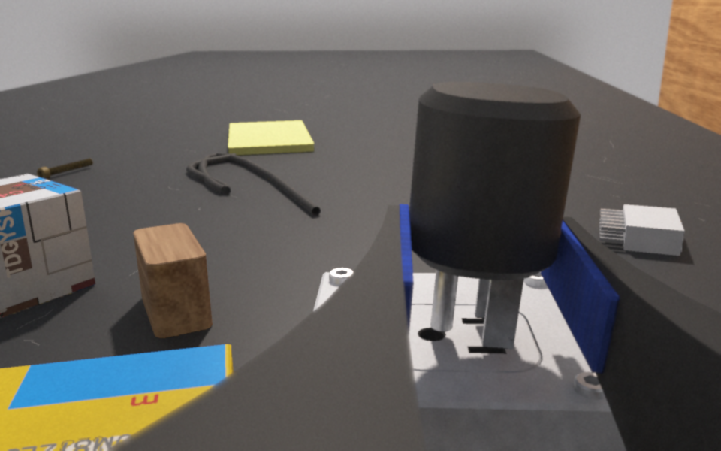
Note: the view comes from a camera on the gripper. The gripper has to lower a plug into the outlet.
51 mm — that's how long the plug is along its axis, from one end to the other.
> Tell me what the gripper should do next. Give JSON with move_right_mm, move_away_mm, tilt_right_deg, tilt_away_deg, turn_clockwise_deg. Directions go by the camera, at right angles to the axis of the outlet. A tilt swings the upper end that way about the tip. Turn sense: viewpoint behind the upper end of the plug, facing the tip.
{"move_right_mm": -2.0, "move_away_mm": 0.7, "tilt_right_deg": -4, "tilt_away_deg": 0, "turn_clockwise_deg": 0}

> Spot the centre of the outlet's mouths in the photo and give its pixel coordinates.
(459, 334)

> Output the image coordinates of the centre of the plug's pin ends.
(468, 330)

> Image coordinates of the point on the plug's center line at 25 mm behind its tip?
(482, 220)

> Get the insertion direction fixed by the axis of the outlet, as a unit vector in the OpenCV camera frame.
[0.01, 0.95, 0.33]

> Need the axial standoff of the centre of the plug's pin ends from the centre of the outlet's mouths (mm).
2

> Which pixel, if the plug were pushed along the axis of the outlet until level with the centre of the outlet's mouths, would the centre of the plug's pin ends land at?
(468, 336)
